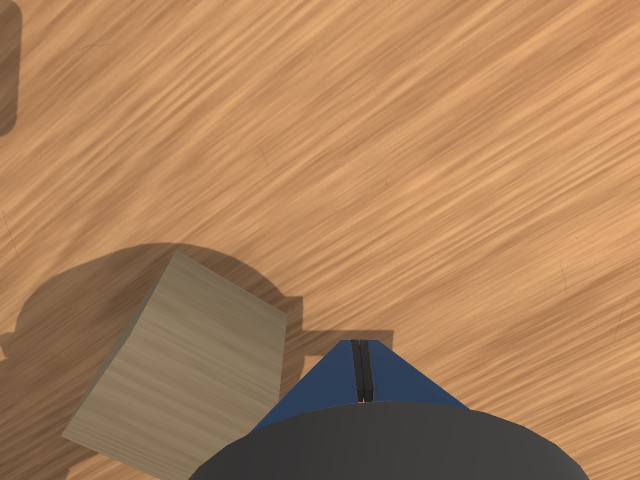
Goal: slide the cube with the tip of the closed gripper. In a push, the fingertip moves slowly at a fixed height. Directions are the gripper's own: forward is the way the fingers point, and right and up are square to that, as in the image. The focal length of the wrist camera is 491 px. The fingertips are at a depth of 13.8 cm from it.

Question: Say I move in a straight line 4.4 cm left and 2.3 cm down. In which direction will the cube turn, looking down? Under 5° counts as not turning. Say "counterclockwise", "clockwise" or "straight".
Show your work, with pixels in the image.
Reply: The push goes from [358, 345] to [211, 406].
In the image, it goes mostly left.
The center of mass is at [186, 368]. Projected to the push's height, it's at [173, 404].
The push's line passes below the center of mass.
Pushing left, below the center of mass, turns it clockwise.
Answer: clockwise
